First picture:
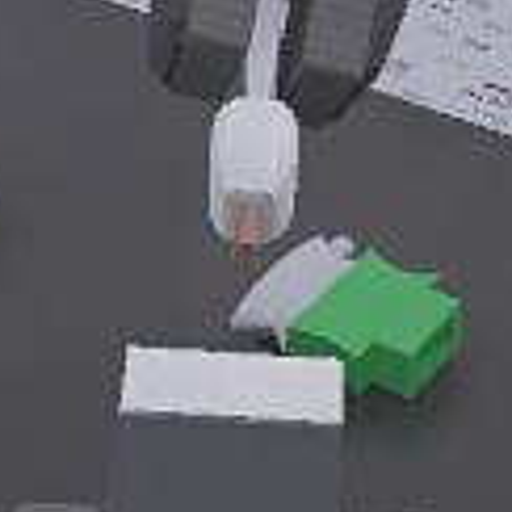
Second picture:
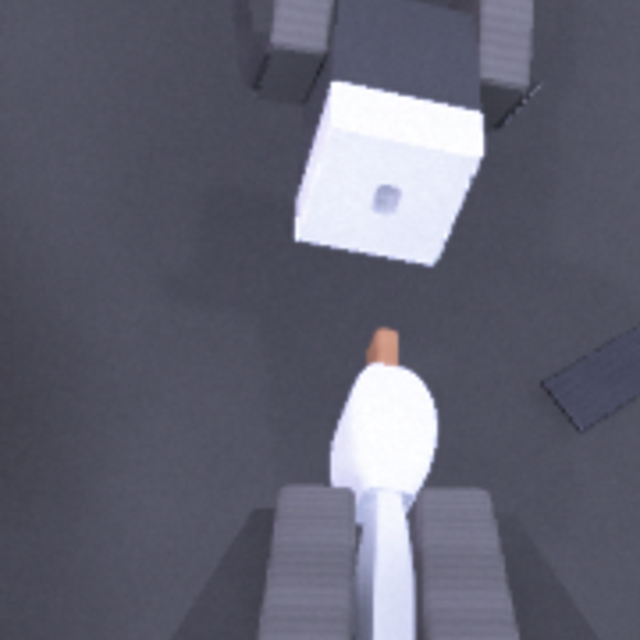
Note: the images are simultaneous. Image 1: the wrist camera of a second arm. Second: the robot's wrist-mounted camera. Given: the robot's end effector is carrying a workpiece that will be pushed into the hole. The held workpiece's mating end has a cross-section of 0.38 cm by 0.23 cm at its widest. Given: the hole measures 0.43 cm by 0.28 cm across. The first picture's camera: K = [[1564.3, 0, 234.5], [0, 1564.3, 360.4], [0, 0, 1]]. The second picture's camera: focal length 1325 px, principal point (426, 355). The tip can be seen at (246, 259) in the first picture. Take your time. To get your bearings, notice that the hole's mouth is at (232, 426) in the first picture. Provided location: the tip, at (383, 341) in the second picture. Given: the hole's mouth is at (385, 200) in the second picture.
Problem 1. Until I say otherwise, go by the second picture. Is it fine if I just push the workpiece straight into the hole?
Yes. It's lined up and straight, so slide it straight in.
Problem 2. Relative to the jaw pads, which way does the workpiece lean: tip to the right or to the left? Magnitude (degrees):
0 deg
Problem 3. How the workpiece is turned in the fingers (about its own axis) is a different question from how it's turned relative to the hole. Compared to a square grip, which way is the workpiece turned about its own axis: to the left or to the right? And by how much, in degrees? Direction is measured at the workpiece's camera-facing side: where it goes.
Can't tell exactly from this view: probably between 10 deg left and 20 deg right. I'd look again from closer, or from another side.
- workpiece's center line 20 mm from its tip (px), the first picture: (257, 117)
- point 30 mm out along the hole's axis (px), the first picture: (251, 179)
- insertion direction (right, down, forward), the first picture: [-0.06, 0.73, -0.68]
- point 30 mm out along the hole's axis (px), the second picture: (383, 431)
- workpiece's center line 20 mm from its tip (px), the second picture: (381, 519)
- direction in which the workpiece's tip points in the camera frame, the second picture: [-0.01, -0.78, 0.63]
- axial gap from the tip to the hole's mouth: 19.3 mm
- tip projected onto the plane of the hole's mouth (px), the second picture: (384, 200)
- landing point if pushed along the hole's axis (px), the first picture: (233, 426)
